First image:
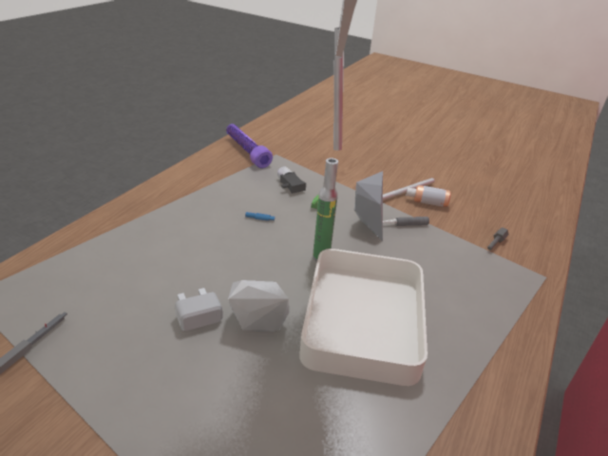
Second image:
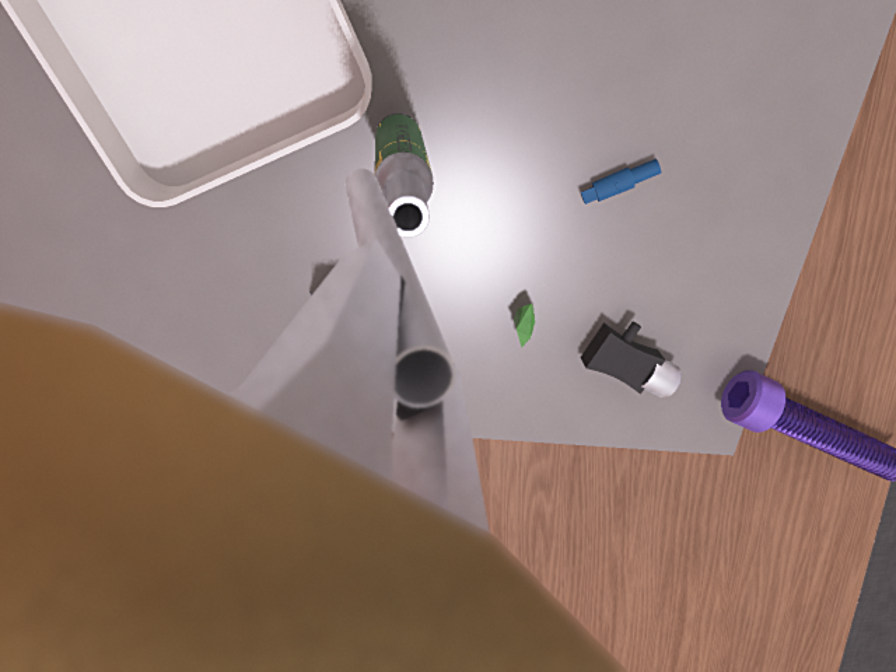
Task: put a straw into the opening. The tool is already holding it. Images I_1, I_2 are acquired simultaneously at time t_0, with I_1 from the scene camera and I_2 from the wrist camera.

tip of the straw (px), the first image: (337, 148)
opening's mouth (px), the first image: (332, 160)
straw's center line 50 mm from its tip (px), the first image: (338, 100)
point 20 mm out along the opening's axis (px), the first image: (334, 143)
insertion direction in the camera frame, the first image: [-0.08, 0.81, 0.58]
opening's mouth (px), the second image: (408, 217)
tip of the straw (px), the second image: (361, 185)
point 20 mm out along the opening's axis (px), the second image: (410, 237)
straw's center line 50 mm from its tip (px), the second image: (377, 236)
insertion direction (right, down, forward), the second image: [-0.09, -0.44, 0.89]
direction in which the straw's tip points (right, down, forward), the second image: [-0.18, -0.41, 0.90]
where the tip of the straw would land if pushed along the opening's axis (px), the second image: (363, 164)
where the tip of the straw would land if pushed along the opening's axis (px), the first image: (335, 170)
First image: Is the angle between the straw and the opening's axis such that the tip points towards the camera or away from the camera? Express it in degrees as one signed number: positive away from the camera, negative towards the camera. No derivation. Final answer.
0
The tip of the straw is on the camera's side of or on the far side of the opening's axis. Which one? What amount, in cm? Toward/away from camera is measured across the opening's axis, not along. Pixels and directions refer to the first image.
camera's side, 2.0 cm
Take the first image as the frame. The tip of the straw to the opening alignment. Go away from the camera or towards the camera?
away
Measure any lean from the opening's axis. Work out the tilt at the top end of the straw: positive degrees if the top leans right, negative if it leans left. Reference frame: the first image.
-6°
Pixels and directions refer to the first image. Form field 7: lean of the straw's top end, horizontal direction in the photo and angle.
Left, 6°
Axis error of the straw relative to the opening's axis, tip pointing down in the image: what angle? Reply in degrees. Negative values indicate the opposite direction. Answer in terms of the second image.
2
